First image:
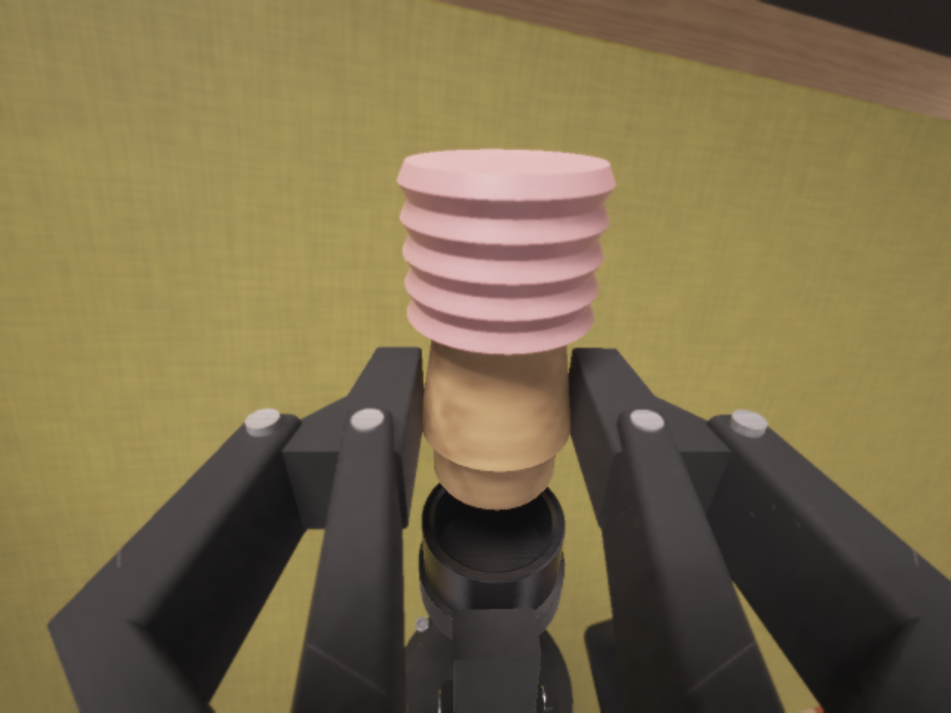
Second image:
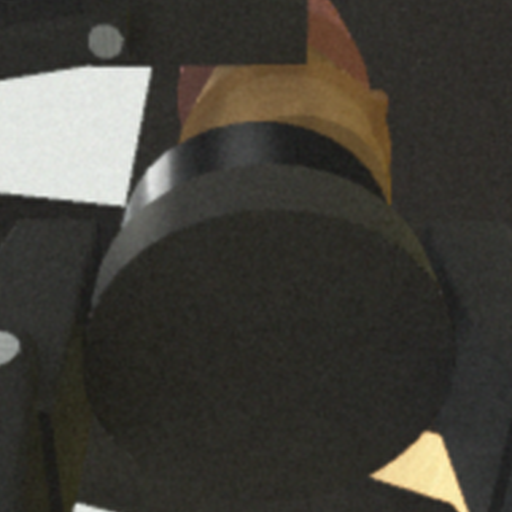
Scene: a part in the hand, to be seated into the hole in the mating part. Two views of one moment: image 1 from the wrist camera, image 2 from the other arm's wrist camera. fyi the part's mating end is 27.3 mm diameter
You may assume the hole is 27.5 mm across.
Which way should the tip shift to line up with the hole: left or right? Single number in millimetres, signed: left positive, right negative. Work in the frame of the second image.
5
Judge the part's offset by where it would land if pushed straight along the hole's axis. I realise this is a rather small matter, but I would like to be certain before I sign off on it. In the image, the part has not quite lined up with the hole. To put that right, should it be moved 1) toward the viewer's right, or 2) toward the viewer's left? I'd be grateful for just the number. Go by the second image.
2
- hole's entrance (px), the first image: (493,514)
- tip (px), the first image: (493,464)
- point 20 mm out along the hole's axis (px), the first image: (496,449)
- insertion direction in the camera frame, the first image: [-0.01, 0.86, 0.51]
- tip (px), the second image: (291,204)
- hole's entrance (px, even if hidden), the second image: (256,245)
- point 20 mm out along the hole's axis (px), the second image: (250,174)
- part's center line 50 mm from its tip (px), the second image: (269,80)
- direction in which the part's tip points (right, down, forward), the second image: [0.00, 0.48, -0.88]
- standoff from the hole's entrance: 10 mm
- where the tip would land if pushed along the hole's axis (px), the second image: (299,244)
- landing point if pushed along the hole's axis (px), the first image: (492,496)
